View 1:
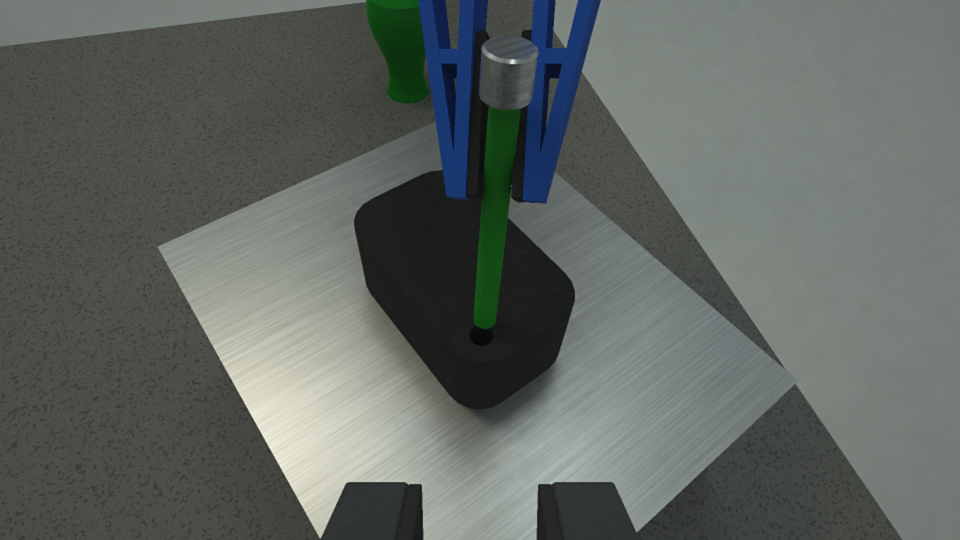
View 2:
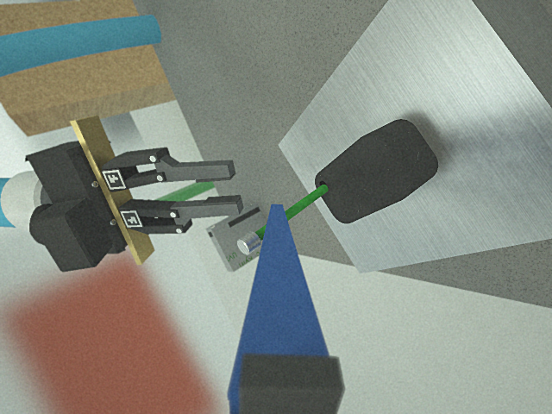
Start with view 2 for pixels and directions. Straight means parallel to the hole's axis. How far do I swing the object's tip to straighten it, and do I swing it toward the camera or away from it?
5°, toward the camera
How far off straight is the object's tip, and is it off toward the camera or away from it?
5°, away from the camera
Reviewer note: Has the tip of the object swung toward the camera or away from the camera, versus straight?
The tip has swung 5° away from the camera.
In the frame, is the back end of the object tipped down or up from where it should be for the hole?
down
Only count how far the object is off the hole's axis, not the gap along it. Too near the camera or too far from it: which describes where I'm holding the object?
Too near the camera.
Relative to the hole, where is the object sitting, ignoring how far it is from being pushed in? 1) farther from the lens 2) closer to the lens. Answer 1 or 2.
2
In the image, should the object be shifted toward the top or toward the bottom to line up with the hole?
Toward the top
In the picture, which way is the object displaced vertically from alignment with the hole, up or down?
Down
